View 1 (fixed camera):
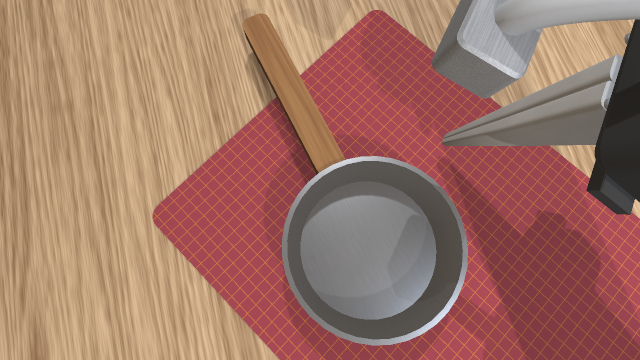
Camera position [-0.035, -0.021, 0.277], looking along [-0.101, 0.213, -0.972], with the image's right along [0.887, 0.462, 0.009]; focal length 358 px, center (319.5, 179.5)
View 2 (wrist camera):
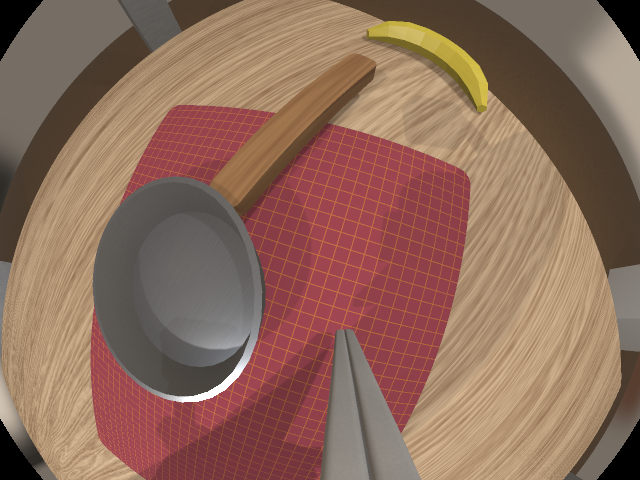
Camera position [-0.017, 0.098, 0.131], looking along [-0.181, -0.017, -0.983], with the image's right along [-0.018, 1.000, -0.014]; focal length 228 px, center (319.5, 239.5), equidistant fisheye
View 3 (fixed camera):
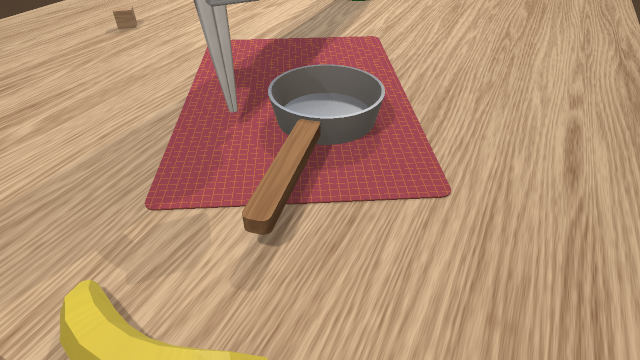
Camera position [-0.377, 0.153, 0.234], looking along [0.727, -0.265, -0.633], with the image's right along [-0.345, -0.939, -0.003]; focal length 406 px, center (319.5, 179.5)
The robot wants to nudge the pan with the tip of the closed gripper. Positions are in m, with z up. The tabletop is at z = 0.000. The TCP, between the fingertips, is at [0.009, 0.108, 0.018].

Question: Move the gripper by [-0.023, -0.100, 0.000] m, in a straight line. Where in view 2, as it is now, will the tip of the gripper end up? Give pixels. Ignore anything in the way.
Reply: [169, 276]

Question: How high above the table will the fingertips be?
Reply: 0.018 m

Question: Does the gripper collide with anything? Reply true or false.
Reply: true

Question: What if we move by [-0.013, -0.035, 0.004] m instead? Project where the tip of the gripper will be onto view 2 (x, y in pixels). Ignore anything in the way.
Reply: [271, 306]

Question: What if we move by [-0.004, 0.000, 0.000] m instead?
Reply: [344, 324]

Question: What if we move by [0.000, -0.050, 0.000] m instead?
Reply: [245, 327]
